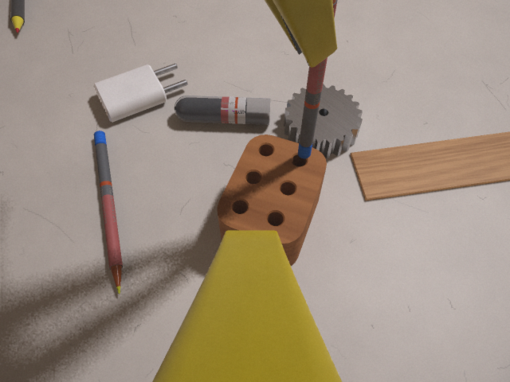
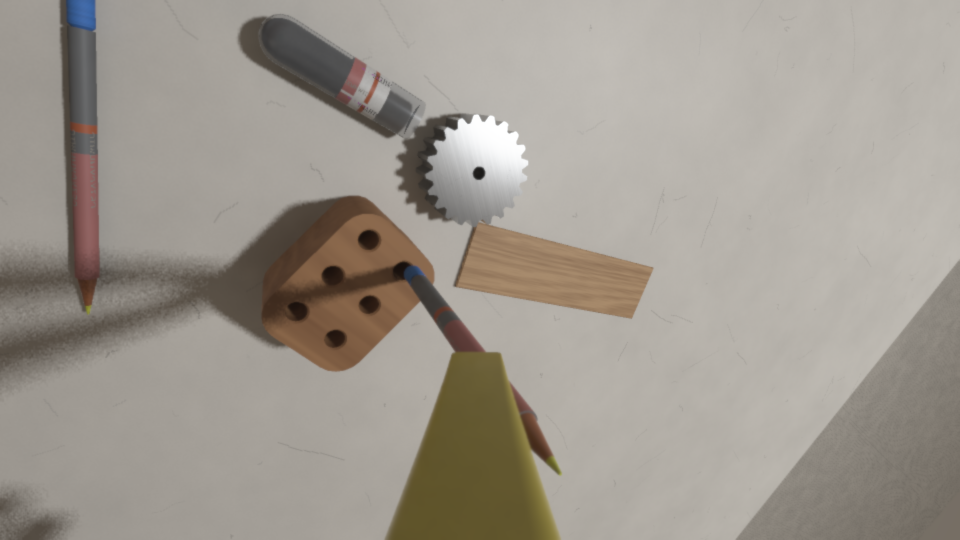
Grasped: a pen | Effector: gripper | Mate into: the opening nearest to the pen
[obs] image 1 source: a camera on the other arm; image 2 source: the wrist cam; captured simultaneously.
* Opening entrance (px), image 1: (299, 159)
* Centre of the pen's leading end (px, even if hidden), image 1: (304, 154)
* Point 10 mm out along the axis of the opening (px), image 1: (300, 149)
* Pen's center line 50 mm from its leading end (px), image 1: (313, 93)
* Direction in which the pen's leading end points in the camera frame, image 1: [0.00, 0.52, 0.85]
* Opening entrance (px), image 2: (403, 271)
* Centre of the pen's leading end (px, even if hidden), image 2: (411, 272)
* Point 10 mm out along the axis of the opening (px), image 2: (409, 280)
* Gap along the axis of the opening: 3 mm
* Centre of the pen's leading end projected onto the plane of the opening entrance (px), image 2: (410, 270)
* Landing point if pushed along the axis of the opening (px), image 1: (303, 157)
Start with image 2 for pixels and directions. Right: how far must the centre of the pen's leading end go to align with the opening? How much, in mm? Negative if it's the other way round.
-3
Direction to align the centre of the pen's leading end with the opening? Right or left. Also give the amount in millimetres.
Left, 3 mm
